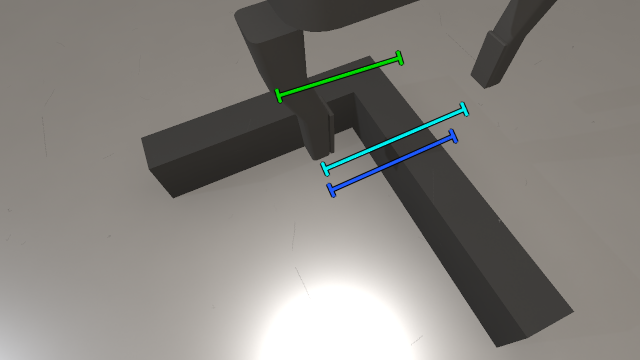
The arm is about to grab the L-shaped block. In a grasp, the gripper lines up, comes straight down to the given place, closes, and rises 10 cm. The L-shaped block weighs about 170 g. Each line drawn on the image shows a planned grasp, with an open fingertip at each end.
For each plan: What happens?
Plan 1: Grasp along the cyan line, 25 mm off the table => It's held firmly, and lifts cleanly.
